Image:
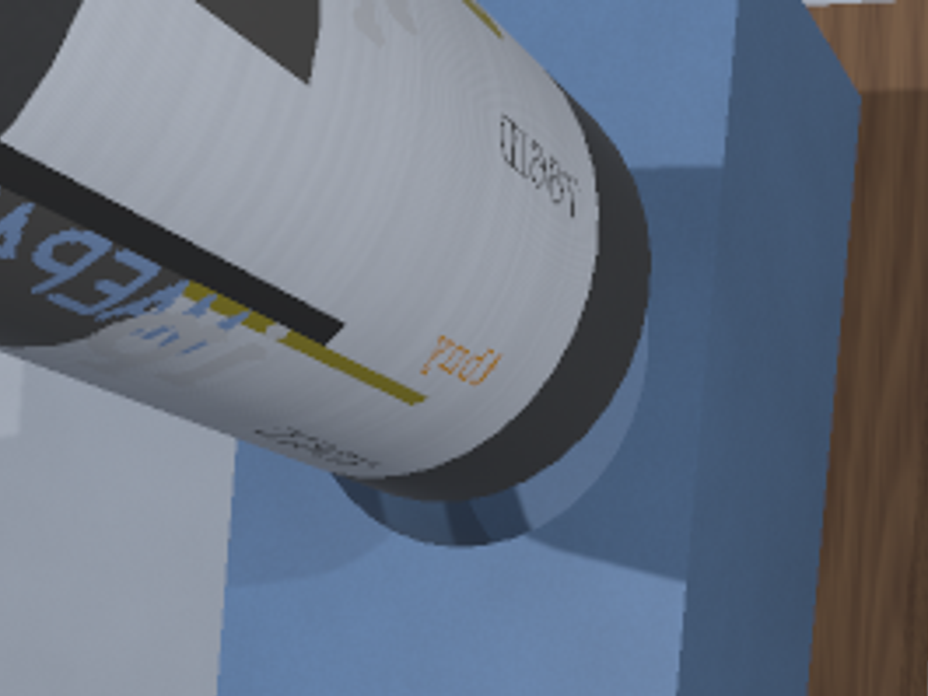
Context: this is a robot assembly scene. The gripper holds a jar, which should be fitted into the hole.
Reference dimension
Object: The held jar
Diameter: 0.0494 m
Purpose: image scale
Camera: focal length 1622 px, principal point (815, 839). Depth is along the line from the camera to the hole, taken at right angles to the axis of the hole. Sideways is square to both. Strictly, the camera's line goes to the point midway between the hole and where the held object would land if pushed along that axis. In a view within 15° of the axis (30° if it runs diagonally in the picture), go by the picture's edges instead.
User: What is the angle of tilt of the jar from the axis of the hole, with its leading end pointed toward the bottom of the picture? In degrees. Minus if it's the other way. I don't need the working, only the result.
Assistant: 0
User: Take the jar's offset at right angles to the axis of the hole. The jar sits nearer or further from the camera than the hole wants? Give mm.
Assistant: Nearer, 11.9 mm.
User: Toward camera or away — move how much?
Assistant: 11.9 mm away from the camera.
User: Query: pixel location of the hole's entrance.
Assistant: (469, 354)
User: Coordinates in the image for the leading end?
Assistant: (460, 293)
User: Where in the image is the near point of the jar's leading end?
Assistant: (612, 383)
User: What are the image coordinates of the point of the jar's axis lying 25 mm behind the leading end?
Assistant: (337, 214)
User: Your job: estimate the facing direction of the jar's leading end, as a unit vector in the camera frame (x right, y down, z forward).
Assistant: [0.29, -0.01, 0.96]
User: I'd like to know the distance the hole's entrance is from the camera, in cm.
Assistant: 23.1 cm
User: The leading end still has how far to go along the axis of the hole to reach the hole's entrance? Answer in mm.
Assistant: 26.2 mm
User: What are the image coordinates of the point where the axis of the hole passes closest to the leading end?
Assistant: (360, 292)
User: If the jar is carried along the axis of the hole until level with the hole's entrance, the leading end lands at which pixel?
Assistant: (559, 356)
